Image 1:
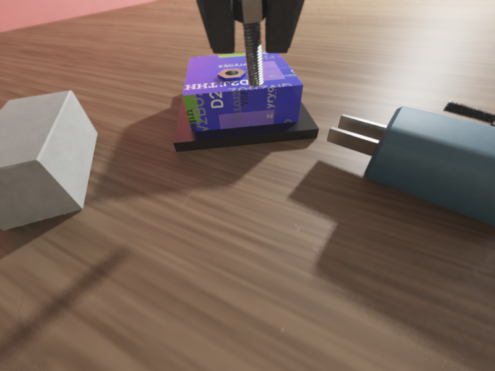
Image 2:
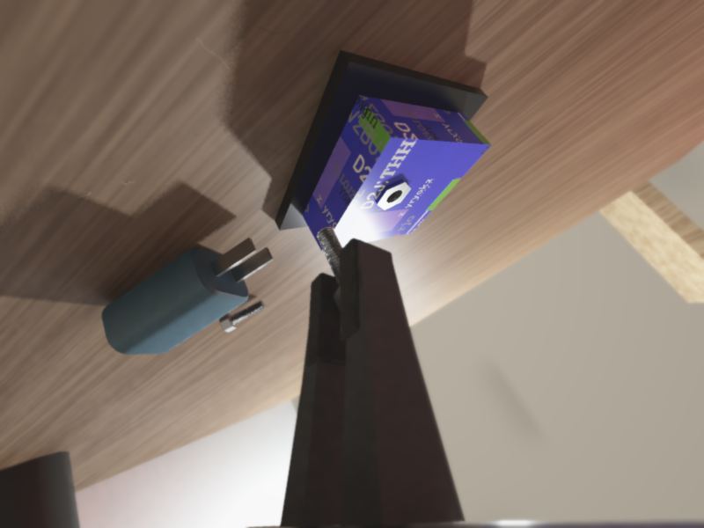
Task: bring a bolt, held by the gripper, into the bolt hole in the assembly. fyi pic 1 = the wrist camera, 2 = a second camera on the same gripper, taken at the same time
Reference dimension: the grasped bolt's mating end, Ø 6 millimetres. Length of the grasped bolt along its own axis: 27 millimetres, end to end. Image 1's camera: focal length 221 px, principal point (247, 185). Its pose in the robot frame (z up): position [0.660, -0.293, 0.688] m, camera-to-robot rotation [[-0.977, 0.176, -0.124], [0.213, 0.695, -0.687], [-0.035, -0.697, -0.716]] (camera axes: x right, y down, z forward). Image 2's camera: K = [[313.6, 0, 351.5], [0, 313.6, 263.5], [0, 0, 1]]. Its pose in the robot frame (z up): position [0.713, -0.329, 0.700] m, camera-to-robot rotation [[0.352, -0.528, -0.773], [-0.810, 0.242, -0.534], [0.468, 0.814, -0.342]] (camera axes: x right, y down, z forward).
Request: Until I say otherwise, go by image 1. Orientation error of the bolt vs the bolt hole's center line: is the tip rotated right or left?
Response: Right
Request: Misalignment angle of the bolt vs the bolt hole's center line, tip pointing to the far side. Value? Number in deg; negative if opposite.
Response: 9
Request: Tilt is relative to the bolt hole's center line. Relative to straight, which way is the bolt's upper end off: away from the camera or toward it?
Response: Its upper end is off toward the camera.
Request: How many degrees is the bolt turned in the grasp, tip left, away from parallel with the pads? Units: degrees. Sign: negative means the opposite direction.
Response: -5
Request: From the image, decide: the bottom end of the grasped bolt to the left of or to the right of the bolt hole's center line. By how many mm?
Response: Right, 10 mm
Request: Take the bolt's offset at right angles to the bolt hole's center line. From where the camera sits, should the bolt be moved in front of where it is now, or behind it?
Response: behind
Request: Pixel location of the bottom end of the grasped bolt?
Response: (255, 83)
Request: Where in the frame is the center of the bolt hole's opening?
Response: (231, 72)
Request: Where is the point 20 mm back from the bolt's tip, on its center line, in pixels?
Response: (251, 21)
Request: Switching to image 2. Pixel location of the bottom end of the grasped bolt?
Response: (325, 232)
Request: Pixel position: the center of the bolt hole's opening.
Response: (394, 196)
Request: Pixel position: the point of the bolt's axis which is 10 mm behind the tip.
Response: (337, 257)
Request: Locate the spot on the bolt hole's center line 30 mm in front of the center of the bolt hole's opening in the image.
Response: (442, 265)
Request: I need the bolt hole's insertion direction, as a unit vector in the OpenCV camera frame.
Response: [-0.47, -0.81, 0.34]
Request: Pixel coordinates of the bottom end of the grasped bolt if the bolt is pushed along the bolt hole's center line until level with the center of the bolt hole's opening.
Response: (318, 219)
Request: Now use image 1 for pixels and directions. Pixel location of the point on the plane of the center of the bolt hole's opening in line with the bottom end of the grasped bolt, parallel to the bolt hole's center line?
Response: (255, 97)
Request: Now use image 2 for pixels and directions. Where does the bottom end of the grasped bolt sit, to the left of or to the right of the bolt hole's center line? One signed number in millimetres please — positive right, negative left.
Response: -26
